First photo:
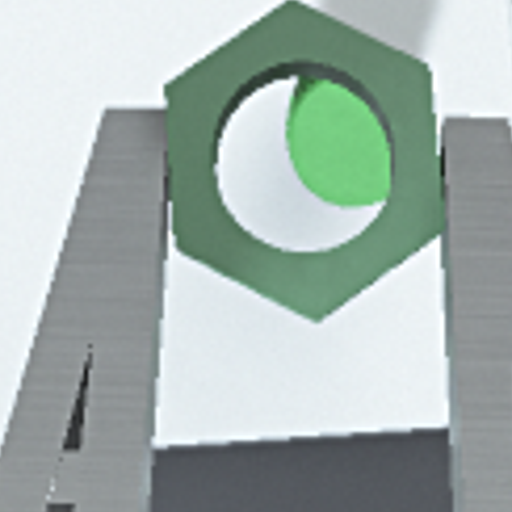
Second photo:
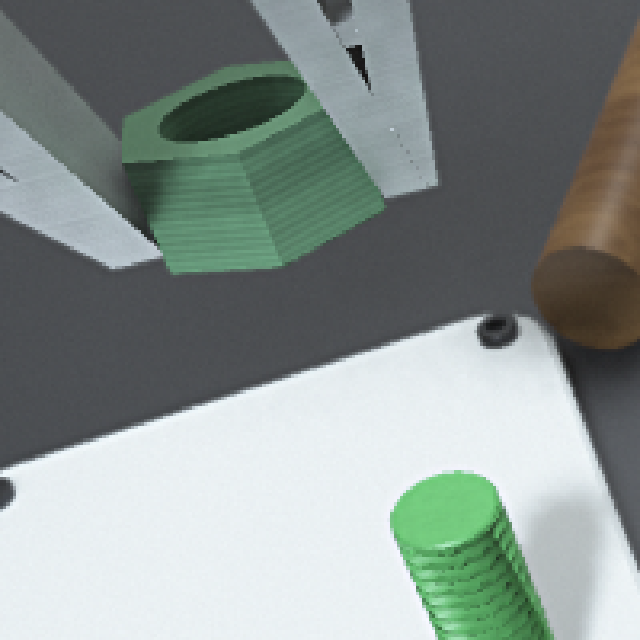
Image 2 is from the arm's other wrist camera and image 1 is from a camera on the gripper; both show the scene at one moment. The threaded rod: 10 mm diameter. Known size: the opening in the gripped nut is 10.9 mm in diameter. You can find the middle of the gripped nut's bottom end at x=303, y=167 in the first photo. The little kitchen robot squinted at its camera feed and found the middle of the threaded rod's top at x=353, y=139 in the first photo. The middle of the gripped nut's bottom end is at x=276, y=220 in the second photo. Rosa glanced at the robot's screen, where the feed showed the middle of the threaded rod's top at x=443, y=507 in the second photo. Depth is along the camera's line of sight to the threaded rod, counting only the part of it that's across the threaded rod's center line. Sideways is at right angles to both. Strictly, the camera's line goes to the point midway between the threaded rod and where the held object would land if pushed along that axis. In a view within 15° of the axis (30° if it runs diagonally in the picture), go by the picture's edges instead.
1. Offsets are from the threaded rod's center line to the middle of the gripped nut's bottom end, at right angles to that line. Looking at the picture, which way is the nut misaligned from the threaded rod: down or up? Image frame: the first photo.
Up
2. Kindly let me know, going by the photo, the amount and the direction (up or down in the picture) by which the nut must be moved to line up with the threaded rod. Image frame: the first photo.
Down, 1 mm
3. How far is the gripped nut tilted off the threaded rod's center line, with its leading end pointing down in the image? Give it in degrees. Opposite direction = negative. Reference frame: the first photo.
+10
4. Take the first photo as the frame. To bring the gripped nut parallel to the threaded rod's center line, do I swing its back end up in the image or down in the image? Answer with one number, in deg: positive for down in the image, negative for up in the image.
+10
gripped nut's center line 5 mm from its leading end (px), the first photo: x=303, y=160
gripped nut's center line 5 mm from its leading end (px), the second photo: x=250, y=155
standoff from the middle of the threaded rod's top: 29 mm
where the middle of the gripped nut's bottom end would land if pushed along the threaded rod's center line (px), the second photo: x=402, y=511
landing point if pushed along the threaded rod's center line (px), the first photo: x=305, y=126
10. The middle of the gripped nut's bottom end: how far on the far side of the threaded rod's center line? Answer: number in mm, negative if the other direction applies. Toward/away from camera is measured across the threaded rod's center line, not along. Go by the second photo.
+1
